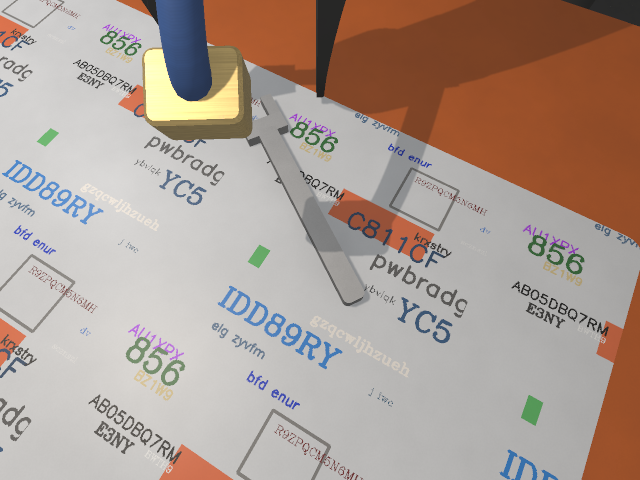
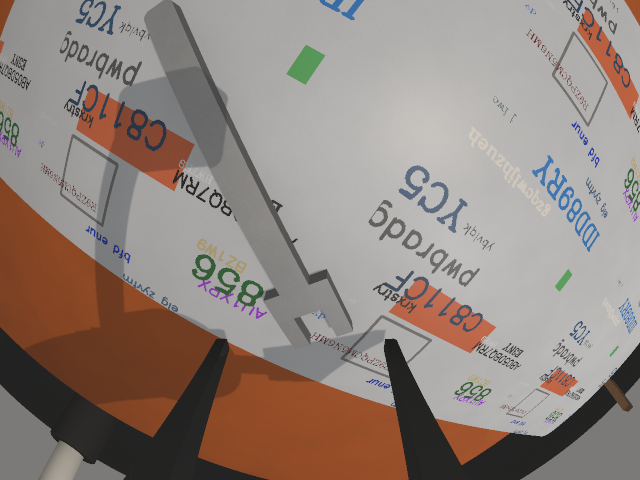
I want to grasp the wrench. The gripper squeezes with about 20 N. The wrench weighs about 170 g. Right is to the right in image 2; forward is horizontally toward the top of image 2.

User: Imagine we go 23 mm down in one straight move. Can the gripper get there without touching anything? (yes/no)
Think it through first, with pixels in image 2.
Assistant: Path of the gripper's tip: [304, 346] to [307, 316]
Height above the table: 8 mm to -16 mm
After 9 mm, a finger hits the table at [381, 337].
Answer: no
